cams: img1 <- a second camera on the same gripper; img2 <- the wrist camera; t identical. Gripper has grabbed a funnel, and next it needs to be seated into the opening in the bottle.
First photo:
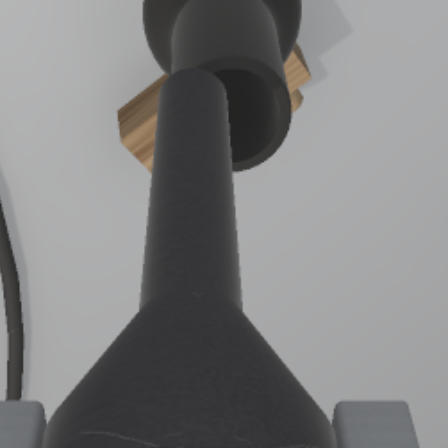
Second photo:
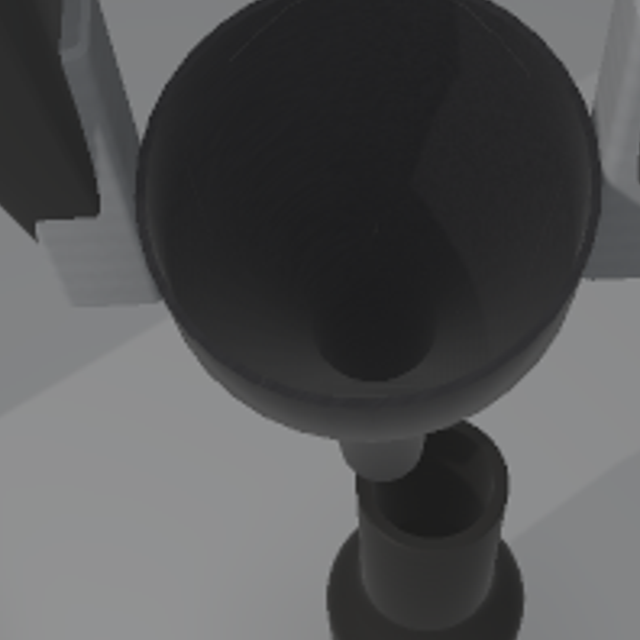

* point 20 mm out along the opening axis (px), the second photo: [436, 415]
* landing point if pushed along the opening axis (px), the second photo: [382, 451]
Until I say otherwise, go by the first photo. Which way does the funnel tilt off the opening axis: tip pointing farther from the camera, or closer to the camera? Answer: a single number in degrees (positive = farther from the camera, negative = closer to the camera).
-11
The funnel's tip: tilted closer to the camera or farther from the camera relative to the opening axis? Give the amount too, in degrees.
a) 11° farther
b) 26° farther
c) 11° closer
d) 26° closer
c
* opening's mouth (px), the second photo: [432, 481]
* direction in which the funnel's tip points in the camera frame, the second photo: [0.07, 0.18, 0.98]
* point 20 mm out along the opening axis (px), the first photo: [236, 173]
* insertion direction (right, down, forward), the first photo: [0.00, -0.70, 0.72]
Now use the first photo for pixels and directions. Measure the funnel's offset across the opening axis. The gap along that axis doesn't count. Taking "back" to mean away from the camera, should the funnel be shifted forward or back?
back
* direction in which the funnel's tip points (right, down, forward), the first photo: [0.01, -0.82, 0.57]
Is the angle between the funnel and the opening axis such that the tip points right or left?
right
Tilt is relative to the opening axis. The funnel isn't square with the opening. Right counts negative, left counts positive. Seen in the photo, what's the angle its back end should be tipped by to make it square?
-2°
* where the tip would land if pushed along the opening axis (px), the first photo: [192, 90]
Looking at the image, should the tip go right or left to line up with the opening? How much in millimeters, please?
right, 6 mm
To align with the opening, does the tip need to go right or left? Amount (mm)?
right, 6 mm
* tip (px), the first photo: [192, 99]
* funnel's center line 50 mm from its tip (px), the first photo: [190, 326]
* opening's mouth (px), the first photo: [231, 117]
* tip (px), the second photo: [381, 441]
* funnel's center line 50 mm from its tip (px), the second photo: [374, 318]
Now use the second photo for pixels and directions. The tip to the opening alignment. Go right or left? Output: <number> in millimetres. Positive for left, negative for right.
-7
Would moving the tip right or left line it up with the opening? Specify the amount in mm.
right, 7 mm
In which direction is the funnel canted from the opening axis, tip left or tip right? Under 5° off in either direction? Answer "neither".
neither
